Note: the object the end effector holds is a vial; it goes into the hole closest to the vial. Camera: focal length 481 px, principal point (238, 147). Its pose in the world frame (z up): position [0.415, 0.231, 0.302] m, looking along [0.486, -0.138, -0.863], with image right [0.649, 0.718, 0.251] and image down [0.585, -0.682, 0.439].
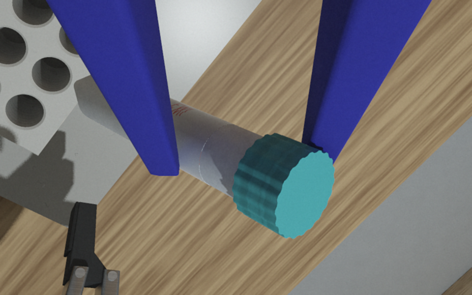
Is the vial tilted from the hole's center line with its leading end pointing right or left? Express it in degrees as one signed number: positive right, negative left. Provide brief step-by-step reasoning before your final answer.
Leading end at (79, 85)
50 mm back along its center line: (175, 132)
If it were straight, that would be at (71, 157)
The difference has a component of 106.1 px right
At about 4.27 px/mm, that's 106.1 / 4.27 = 24.8 mm
Its back end leans asin(24.8 / 50) = 30° that way, so its leading end points left
So: -30
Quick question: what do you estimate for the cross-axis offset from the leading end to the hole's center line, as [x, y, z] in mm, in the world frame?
[1.6, -7.1, 0.0]
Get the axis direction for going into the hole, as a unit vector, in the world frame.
[0.00, 0.00, -1.00]
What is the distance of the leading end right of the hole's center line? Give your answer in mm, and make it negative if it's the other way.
4.3
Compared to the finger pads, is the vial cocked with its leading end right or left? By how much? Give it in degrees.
44° left
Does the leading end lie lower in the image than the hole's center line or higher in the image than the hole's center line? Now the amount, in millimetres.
6.0 mm higher
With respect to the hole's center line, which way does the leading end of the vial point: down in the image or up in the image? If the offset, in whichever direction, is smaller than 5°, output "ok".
ok
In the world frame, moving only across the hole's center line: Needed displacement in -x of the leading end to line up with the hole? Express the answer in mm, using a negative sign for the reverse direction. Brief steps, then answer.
Move right ≈ -4.3 mm, along [0.67, 0.74, 0.00]
Move down in the image ≈ 6.0 mm, along [0.74, -0.67, 0.00]
x: -4.3 × 0.67 + 6.0 × 0.74 = 1.6 mm
So: -1.6
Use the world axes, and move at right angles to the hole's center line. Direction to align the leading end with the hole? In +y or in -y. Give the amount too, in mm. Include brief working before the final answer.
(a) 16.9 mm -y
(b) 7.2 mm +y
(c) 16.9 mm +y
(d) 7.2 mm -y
Move right ≈ -4.3 mm, along [0.67, 0.74, 0.00]
Move down in the image ≈ 6.0 mm, along [0.74, -0.67, 0.00]
y: -4.3 × 0.74 + 6.0 × -0.67 = -7.2 mm
So: d
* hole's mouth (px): (78, 37)
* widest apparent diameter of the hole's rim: 40 px
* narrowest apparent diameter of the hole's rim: 36 px
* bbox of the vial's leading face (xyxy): [73, 79, 84, 91]
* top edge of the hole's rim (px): (75, 18)
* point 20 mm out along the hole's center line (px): (76, 48)
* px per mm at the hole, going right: 2.2
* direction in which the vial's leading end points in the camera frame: [-0.70, -0.32, 0.64]
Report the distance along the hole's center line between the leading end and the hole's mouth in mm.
Hard to tell from nearly end-on: about 86 to 112 mm. A look from the side would help.
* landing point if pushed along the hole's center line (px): (85, 24)
